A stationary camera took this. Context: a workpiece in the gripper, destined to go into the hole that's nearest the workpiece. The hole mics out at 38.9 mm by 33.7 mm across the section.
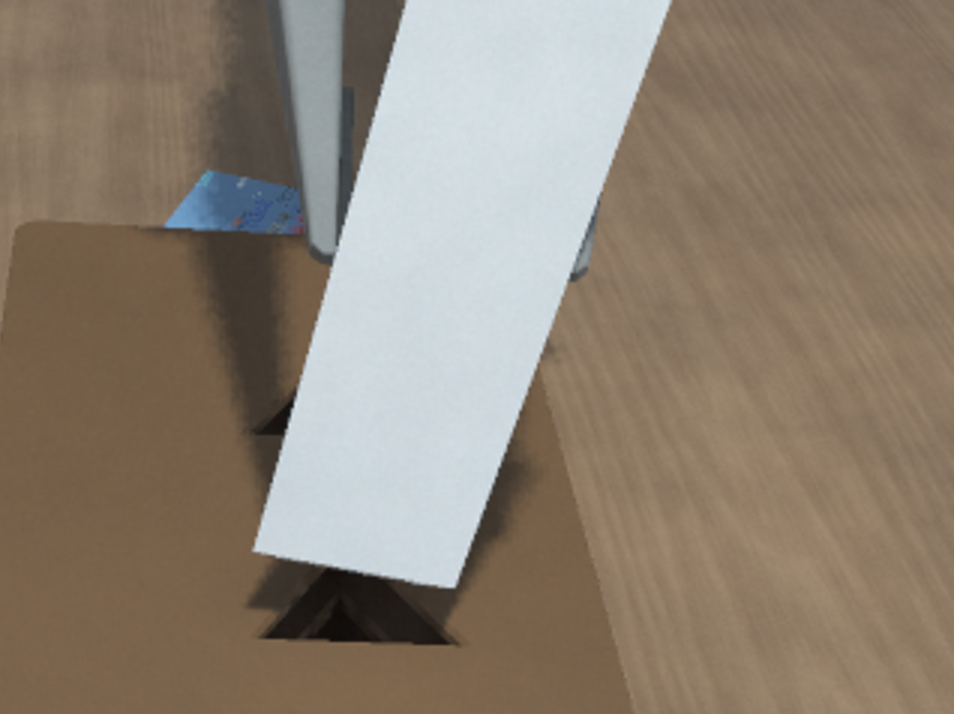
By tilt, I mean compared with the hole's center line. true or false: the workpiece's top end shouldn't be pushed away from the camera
true
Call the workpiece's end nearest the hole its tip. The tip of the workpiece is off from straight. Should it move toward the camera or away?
away
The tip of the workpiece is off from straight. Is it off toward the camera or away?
toward
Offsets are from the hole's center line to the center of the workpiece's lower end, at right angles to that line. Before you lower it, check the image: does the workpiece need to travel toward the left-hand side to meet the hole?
No
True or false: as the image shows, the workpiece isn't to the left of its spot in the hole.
False
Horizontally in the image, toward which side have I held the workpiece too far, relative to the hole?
The left.
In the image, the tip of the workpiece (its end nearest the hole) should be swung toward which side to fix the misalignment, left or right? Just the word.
right
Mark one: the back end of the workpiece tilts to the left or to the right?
right
